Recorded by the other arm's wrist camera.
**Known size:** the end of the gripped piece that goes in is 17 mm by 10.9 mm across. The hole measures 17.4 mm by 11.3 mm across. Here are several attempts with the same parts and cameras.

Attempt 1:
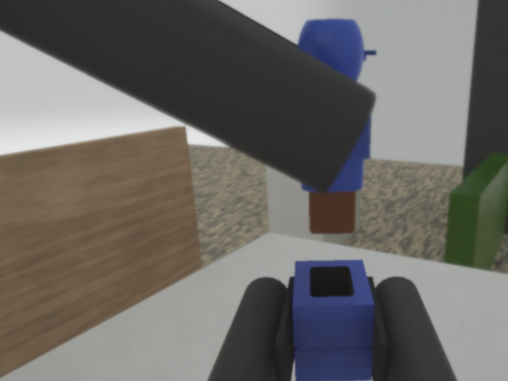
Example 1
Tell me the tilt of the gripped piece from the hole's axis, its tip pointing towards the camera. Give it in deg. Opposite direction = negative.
0
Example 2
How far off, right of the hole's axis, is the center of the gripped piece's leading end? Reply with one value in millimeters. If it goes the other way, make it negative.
0
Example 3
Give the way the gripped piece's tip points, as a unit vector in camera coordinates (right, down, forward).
[0.01, 0.93, 0.38]

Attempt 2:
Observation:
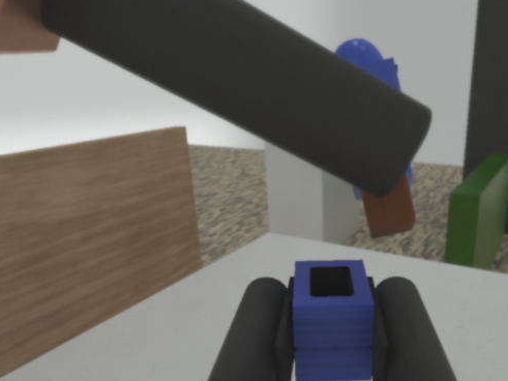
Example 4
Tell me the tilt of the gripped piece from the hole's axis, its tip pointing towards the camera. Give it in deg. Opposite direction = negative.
30
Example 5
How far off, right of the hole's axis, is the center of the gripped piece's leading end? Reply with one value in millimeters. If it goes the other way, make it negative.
15
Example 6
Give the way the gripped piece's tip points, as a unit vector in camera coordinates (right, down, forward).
[0.19, 0.97, -0.15]

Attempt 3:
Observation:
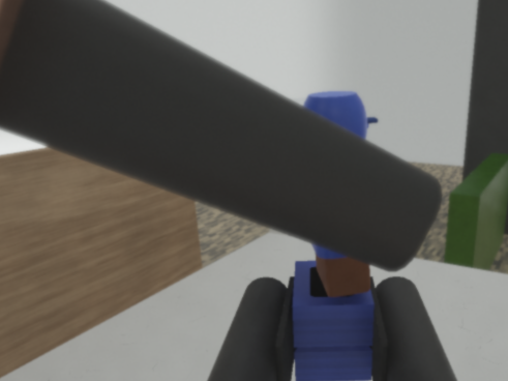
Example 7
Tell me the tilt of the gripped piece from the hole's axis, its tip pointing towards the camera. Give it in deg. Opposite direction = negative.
0
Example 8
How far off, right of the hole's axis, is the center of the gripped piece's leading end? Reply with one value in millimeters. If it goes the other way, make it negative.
3
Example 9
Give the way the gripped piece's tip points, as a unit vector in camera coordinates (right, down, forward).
[0.06, 0.93, 0.37]

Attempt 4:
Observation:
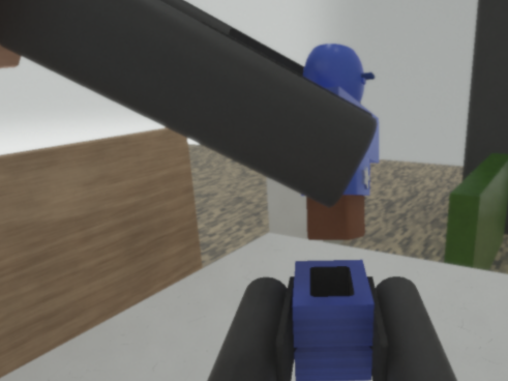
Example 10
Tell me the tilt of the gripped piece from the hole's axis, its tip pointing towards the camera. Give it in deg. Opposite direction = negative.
19
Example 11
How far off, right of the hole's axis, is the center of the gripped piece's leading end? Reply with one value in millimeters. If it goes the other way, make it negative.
2
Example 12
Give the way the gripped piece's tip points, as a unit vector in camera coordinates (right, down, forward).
[0.02, 1.00, 0.07]

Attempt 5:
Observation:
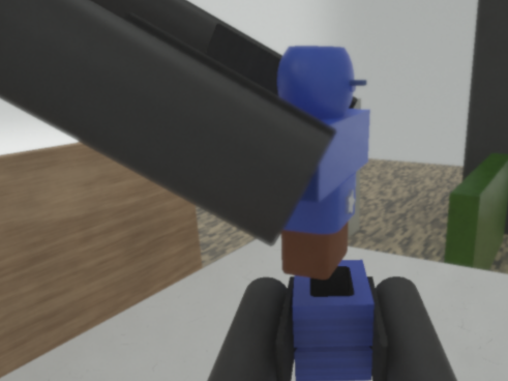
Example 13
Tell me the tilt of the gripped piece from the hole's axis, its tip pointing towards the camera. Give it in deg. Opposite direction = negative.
2
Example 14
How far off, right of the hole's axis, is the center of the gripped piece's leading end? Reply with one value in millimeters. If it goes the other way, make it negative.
-4
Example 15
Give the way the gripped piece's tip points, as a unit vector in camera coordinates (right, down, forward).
[-0.01, 0.94, 0.35]

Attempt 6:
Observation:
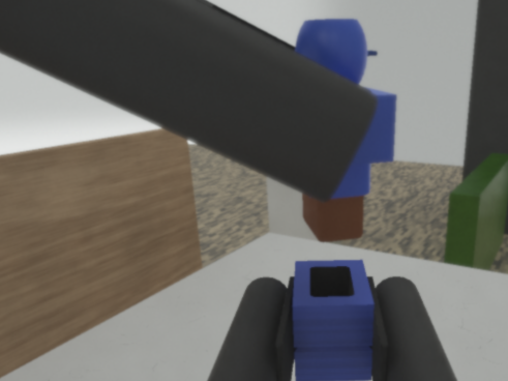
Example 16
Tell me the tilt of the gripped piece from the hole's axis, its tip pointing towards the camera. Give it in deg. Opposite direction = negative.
0
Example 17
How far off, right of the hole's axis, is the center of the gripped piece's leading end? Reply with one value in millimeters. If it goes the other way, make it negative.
0
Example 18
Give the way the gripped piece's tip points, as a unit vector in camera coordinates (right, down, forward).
[0.01, 0.92, 0.39]

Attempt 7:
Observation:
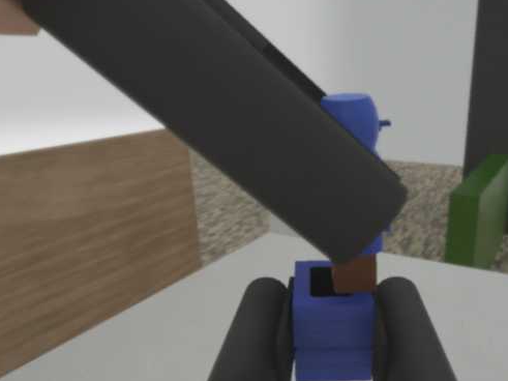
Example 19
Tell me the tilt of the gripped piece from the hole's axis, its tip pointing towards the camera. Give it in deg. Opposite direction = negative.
0
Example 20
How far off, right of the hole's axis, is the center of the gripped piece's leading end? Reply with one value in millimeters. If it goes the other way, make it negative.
6
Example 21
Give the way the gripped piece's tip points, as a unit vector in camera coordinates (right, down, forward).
[0.06, 0.92, 0.38]

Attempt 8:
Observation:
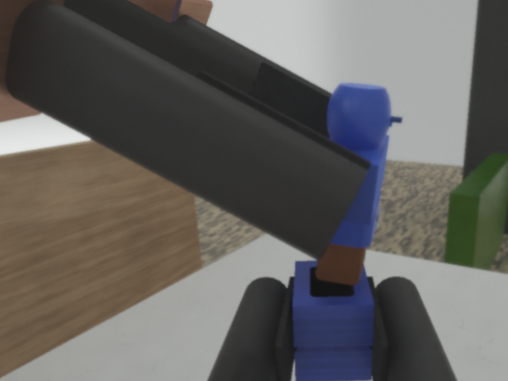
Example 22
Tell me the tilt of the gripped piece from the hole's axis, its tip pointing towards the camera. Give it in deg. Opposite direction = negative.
0
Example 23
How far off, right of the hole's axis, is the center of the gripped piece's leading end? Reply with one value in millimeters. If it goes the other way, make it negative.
3
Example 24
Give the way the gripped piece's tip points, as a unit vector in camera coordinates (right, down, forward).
[-0.09, 0.92, 0.37]
